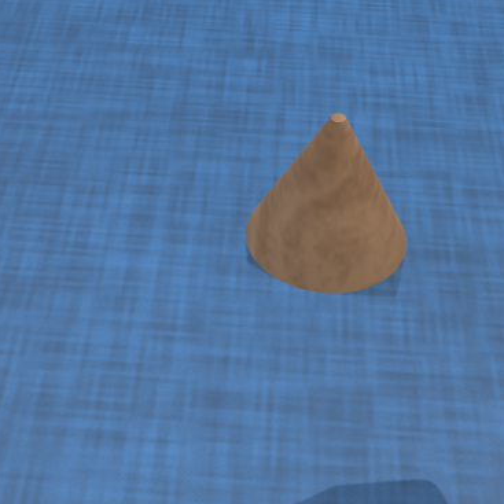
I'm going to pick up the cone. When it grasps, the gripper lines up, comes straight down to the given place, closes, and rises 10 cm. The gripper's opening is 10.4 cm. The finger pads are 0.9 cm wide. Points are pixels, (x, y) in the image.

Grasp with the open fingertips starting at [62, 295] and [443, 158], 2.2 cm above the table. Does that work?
No
